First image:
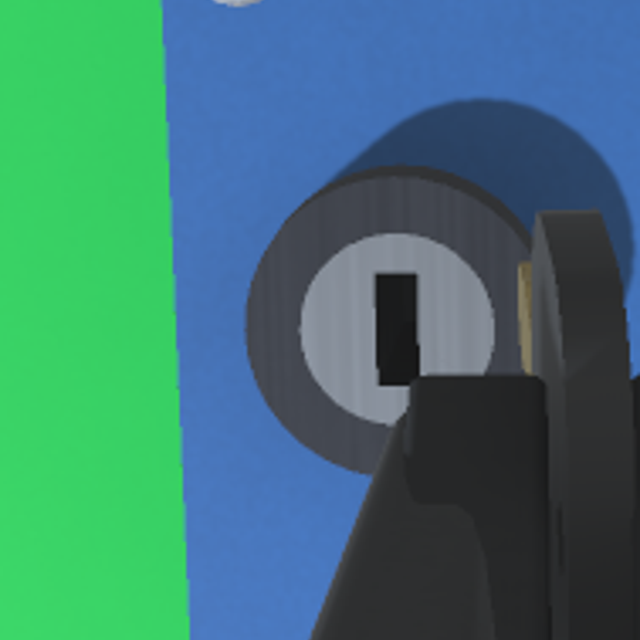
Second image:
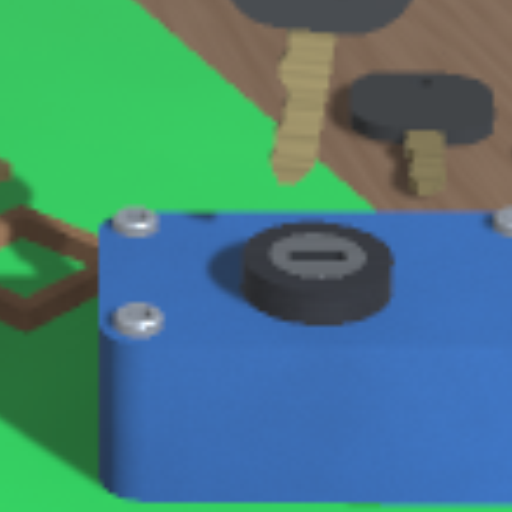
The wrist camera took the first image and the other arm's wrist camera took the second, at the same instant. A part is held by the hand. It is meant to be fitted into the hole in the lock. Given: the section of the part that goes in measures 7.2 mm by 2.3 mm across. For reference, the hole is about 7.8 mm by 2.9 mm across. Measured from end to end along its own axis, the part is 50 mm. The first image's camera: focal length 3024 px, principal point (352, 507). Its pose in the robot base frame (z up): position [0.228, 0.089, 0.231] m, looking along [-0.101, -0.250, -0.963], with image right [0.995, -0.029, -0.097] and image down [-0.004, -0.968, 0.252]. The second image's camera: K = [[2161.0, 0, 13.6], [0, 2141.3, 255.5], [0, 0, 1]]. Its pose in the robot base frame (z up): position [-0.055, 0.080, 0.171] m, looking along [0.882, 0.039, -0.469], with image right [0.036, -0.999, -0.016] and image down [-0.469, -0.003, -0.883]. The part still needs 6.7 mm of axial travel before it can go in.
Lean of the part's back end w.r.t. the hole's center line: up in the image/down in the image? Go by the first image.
Down
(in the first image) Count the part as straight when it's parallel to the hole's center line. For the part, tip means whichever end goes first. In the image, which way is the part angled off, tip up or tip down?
Tip up
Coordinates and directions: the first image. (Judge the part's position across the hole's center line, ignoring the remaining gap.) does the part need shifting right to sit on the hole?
no
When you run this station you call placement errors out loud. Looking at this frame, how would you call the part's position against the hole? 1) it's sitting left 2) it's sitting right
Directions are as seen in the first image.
2
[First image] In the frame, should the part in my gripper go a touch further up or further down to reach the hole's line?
down
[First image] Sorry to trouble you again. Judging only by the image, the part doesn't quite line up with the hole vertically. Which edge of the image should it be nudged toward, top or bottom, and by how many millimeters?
Bottom, 4.3 mm
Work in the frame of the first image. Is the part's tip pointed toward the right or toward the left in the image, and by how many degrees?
Toward the left, 6.1°
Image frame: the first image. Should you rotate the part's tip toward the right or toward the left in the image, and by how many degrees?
Toward the right, 6.1°
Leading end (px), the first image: (535, 288)
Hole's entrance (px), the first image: (397, 329)
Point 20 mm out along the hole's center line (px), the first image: (370, 393)
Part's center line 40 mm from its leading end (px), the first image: (585, 508)
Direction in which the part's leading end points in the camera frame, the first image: [-0.01, -0.36, 0.93]
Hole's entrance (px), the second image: (317, 255)
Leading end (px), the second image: (285, 181)
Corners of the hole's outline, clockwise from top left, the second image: (288, 250), (344, 250), (346, 260), (290, 260)
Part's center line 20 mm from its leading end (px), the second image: (306, 46)
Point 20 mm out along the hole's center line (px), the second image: (324, 124)
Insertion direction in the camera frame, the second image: [0.02, 0.88, 0.47]
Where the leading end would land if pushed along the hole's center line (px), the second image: (283, 224)
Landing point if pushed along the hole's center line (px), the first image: (539, 269)
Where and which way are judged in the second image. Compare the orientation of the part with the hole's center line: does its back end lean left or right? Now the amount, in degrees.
Right, 5.7°
